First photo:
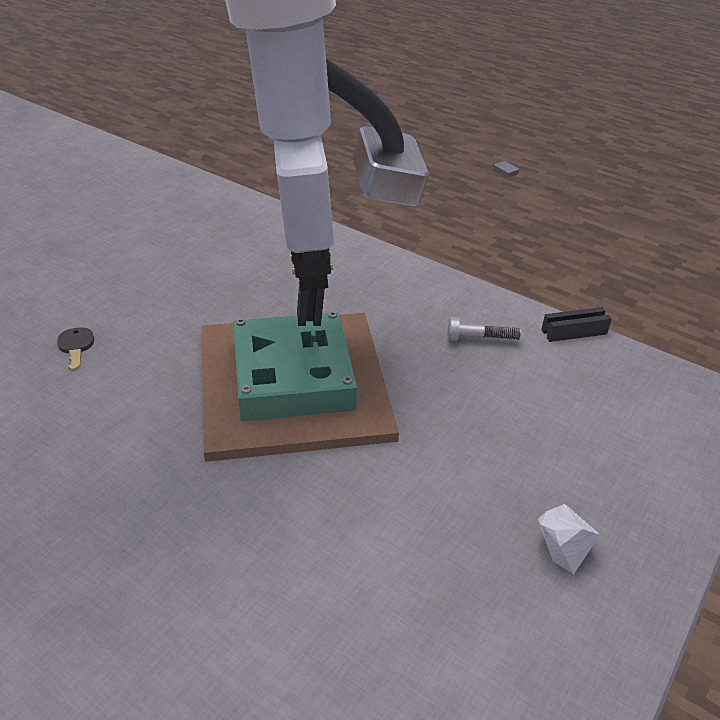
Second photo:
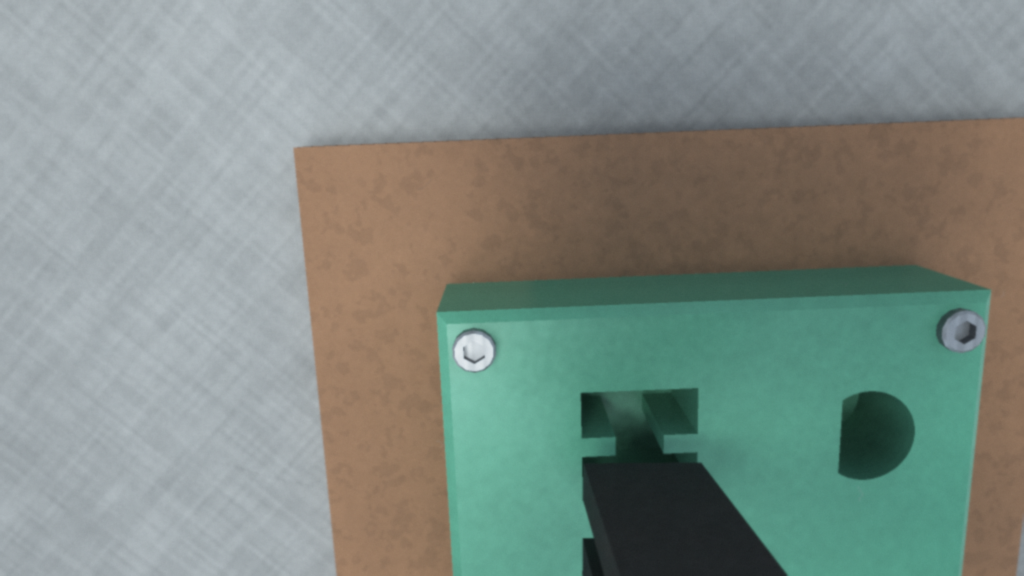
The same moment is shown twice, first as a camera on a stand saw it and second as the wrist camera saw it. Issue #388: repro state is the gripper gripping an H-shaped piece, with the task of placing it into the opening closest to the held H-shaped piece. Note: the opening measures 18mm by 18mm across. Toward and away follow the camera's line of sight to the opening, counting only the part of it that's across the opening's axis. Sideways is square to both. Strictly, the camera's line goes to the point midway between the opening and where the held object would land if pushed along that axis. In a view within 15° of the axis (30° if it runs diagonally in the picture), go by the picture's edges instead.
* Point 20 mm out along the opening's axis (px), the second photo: [667, 509]
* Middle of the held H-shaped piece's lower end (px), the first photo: [308, 319]
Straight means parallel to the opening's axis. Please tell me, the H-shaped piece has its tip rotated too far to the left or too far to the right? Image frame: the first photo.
Too far to the left.
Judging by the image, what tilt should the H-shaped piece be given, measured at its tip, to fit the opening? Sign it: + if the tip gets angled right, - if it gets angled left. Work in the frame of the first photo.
5°
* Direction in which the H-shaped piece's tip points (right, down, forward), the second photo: [-0.02, -0.13, 0.99]
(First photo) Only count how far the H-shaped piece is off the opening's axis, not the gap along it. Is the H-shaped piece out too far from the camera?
Yes
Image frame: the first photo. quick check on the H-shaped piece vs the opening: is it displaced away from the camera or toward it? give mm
away from the camera, 2.3 mm
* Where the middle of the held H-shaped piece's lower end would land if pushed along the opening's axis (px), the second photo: [622, 466]
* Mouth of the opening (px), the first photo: [314, 338]
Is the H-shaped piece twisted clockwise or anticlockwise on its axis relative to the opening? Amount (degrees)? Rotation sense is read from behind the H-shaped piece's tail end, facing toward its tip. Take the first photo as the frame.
Clockwise, 2°
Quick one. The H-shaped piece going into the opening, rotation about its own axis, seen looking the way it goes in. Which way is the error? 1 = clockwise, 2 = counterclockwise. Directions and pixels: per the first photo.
1
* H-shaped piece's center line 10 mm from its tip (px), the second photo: [657, 554]
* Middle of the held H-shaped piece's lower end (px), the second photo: [641, 519]
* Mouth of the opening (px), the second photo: [639, 445]
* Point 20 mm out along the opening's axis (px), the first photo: [314, 316]
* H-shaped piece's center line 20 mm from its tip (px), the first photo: [310, 296]
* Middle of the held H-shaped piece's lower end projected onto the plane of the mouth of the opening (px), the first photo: [309, 336]
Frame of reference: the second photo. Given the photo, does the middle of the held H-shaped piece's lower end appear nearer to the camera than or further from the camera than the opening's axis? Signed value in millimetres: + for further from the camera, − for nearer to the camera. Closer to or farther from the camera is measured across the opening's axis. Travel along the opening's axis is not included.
+2.4
